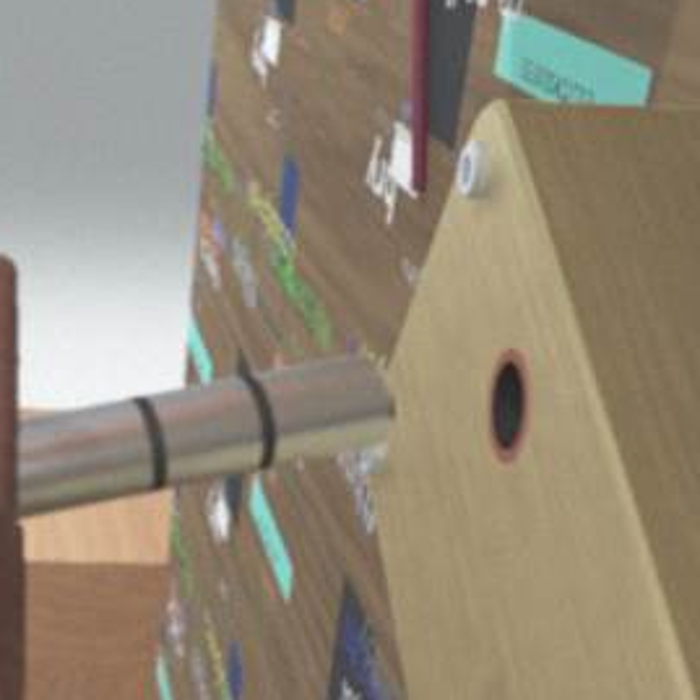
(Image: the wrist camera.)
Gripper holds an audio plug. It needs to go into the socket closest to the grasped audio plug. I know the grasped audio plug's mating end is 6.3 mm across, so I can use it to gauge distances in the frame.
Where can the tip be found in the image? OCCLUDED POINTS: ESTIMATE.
x=379, y=397

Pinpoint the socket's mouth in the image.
x=508, y=405

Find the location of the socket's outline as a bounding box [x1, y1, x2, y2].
[492, 360, 524, 450]

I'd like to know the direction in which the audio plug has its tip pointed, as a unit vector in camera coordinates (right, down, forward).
[0.95, -0.20, 0.23]

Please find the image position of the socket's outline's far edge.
x=492, y=405

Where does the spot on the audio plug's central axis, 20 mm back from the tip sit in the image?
x=99, y=453

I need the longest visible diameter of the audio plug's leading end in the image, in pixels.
66 px

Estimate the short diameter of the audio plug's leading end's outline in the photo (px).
29 px

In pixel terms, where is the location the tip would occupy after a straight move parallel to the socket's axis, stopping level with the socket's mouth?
x=566, y=402

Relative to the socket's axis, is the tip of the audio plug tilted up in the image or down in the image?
up

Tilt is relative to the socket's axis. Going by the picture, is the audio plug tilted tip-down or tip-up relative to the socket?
tip-up

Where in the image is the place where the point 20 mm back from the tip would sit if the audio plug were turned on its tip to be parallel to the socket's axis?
x=84, y=390

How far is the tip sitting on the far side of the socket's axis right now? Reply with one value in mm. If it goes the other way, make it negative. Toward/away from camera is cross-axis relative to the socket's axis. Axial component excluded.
-11

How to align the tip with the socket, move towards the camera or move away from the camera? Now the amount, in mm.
away, 11 mm

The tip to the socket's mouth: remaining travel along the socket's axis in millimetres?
13 mm

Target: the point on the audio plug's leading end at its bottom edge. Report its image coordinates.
x=384, y=429

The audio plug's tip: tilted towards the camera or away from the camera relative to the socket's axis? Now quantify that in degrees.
away, 11°

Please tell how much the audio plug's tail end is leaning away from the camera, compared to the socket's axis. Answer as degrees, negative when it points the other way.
-11
